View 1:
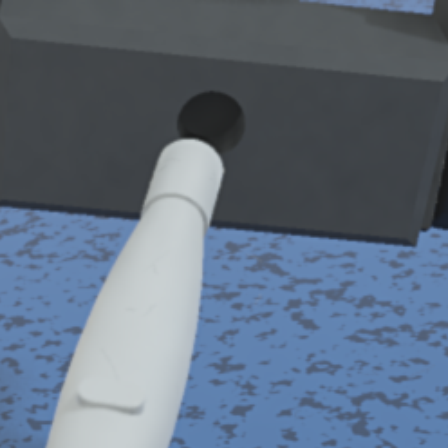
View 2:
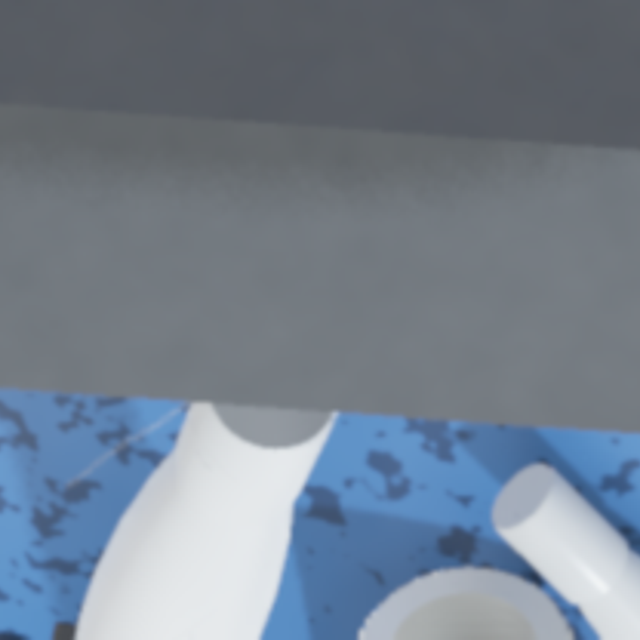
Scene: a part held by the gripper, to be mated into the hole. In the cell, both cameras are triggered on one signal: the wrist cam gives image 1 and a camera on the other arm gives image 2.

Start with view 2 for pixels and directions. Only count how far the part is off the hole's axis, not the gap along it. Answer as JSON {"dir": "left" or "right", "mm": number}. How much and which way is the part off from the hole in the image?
{"dir": "left", "mm": 1.9}
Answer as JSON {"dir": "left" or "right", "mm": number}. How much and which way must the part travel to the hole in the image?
{"dir": "right", "mm": 1.9}
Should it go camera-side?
Yes.
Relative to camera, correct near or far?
Near
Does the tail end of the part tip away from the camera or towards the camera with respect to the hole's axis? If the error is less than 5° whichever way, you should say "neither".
away
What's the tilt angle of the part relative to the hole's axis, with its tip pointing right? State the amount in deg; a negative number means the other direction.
+9
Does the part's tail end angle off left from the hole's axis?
yes
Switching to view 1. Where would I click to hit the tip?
(190, 166)
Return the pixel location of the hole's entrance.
(211, 124)
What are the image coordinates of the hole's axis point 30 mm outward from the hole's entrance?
(226, 270)
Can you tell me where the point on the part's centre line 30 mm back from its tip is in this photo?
(120, 399)
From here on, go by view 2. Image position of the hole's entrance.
(328, 272)
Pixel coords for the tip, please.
(273, 386)
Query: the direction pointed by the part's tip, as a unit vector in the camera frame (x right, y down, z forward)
[0.22, -0.58, -0.78]
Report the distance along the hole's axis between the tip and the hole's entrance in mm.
8.3 mm
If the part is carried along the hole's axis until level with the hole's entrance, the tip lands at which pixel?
(279, 252)
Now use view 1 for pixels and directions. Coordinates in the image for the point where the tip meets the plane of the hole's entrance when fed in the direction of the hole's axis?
(188, 131)
